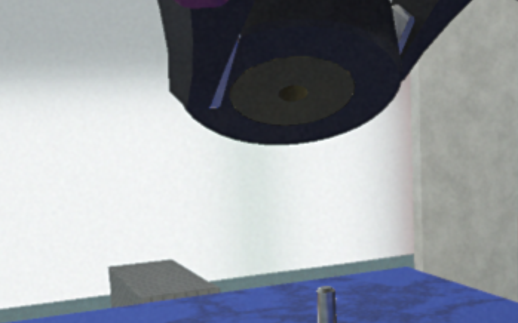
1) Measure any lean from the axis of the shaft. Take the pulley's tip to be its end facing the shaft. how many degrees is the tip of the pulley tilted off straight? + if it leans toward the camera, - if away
+31.2°
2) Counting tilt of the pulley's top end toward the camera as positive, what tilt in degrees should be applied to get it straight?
31.2°
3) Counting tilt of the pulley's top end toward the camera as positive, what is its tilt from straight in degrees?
-31.2°
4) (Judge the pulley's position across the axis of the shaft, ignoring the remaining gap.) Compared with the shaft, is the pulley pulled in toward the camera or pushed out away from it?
Pulled in
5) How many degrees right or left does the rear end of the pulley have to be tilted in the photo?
3.9° right.
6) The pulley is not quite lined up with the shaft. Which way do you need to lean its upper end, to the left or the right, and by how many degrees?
To the right, 3.9°
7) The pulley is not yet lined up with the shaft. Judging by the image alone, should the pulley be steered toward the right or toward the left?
Toward the right
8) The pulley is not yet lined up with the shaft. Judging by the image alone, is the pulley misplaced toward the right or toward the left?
Toward the left
